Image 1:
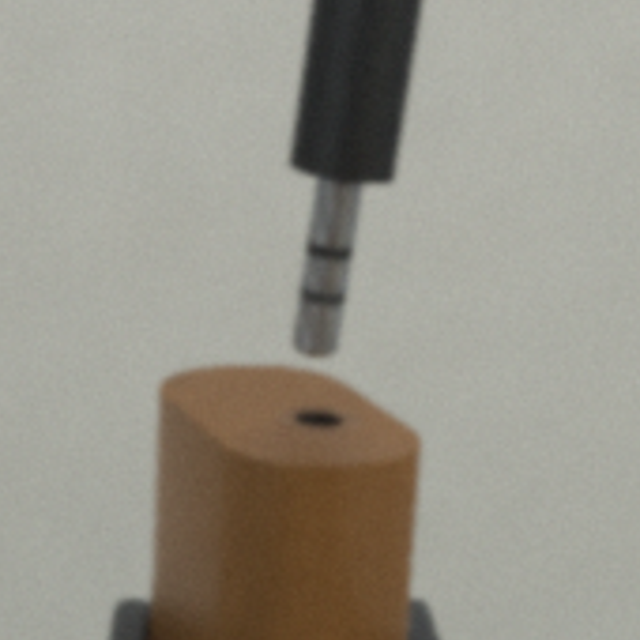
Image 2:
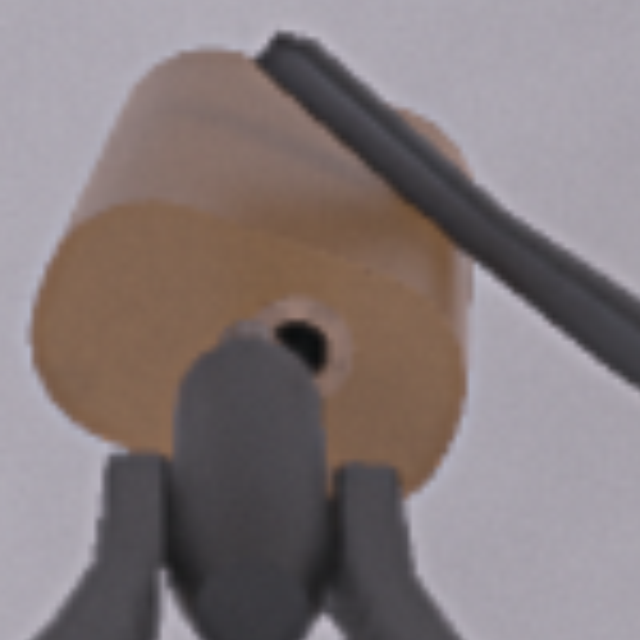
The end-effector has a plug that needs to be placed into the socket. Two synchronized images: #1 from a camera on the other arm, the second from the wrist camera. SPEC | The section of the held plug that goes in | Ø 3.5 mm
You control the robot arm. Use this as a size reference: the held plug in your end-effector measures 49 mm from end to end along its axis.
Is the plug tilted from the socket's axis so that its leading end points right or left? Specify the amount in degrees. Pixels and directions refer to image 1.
Left, 5°

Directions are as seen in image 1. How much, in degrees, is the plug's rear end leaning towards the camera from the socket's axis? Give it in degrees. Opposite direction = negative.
1

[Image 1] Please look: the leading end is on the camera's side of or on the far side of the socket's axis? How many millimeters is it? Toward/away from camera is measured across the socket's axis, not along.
Far side, 3 mm

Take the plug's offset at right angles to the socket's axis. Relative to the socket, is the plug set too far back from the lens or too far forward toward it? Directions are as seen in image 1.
Too far back from the lens, 3 mm.
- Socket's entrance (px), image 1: [319, 419]
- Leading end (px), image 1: [313, 352]
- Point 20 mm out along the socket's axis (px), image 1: [335, 154]
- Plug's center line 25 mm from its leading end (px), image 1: [364, 21]
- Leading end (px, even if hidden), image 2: [247, 347]
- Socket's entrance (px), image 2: [297, 351]
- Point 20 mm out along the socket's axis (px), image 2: [275, 460]
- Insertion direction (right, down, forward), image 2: [0.14, -0.24, 0.96]
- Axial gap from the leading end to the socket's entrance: 4 mm
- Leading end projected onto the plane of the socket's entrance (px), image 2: [252, 325]
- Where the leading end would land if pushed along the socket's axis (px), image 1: [310, 407]

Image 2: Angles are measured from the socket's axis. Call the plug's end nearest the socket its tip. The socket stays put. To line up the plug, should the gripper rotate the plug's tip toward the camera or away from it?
Rotate the tip 4° toward the camera.

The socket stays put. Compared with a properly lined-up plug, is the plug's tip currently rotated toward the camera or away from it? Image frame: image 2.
The tip is rotated 4° away from the camera.

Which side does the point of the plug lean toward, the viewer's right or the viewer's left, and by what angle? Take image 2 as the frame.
The viewer's left, 4°

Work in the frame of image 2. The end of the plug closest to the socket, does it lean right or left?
It leans left.
